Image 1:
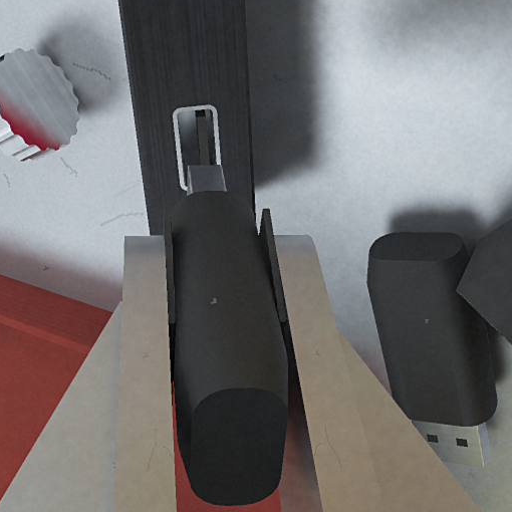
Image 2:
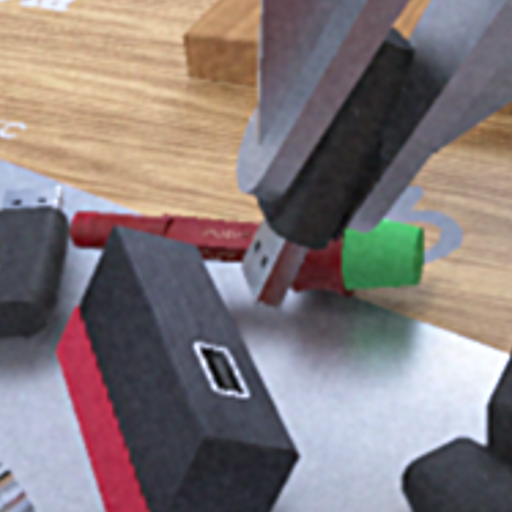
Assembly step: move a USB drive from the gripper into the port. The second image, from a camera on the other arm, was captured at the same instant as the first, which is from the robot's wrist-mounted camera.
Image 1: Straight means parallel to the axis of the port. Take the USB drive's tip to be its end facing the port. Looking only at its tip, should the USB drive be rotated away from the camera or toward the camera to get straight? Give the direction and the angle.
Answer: Toward the camera, 2°
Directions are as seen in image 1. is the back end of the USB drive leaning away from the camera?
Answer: no
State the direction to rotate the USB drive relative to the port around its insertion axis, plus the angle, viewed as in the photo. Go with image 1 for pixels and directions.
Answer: counterclockwise, 7°
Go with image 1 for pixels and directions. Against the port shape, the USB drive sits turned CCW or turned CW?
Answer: CW
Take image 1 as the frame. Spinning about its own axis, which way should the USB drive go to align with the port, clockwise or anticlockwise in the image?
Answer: It should go anticlockwise.
